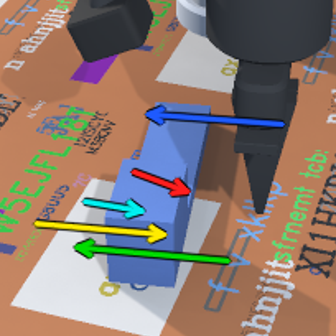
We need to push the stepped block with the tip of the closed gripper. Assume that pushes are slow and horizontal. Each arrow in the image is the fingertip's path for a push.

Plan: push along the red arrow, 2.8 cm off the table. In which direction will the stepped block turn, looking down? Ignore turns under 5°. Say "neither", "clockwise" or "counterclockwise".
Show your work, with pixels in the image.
The push goes from (134, 172) to (186, 191).
In the image, it goes mostly right.
The center of mass is at (157, 197). Projected to the push's height, it's at (157, 181).
The push's line passes through the center of mass.
Pushing right, through the center of mass, slides it with almost no turn.
Answer: neither
